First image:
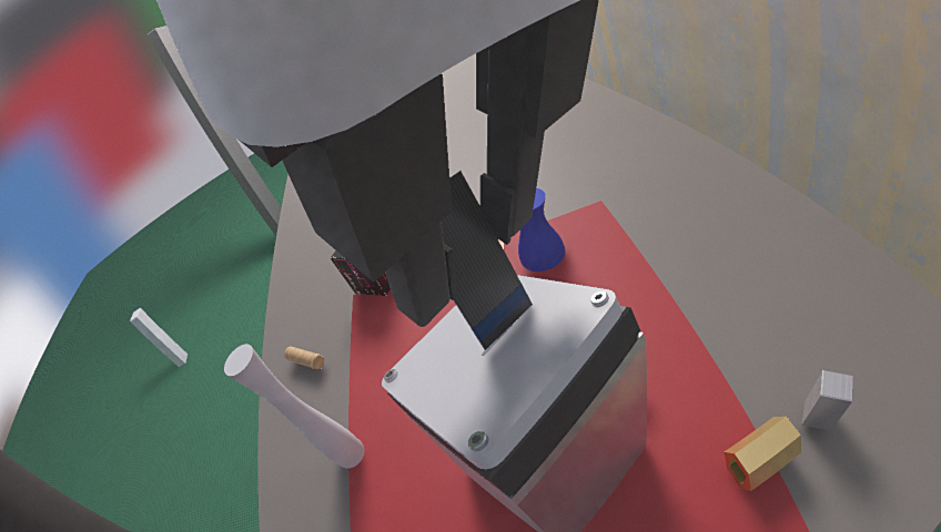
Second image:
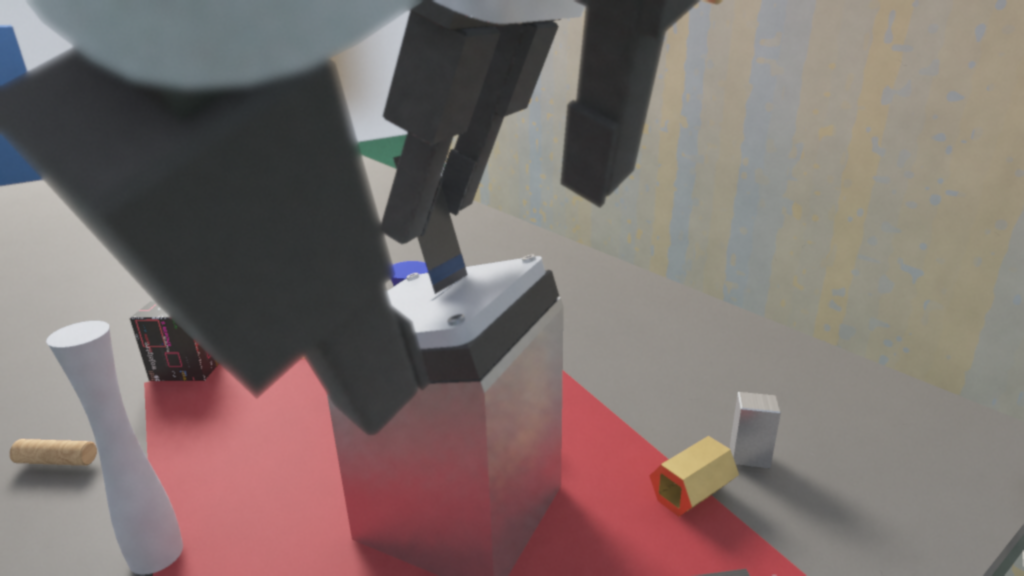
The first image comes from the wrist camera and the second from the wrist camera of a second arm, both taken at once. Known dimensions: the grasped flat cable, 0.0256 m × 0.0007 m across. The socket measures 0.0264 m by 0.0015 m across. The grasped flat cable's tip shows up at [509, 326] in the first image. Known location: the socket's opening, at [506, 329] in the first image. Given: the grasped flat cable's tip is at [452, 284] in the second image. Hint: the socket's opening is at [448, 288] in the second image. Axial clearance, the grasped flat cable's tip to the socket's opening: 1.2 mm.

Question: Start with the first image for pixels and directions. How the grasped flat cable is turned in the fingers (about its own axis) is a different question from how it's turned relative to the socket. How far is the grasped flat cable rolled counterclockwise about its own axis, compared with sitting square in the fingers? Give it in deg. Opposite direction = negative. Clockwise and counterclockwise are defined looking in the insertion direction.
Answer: -3

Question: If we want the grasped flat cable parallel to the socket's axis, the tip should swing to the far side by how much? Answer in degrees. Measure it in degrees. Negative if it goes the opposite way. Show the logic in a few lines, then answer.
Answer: Tip at [509, 326]
30 mm back along its center line: [470, 259]
If it were straight, that would be at [466, 262]
The difference has a component of 1.0 px to the far side
At about 1.19 px/mm, that's 1.0 / 1.19 = 0.8 mm
Its rear end leans asin(0.8 / 30) = 2° that way, so its tip points to the near side
So: 2
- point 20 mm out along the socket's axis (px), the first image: [478, 289]
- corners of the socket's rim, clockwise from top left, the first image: [527, 304], [530, 305], [483, 355], [481, 354]
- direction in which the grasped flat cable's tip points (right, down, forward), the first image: [0.46, 0.80, 0.39]
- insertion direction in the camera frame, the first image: [0.50, 0.76, 0.41]
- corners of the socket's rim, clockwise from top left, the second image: [430, 300], [462, 276], [465, 276], [433, 300]
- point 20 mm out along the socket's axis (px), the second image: [433, 243]
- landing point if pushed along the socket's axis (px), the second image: [452, 286]
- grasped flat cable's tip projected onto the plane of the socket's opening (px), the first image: [510, 328]
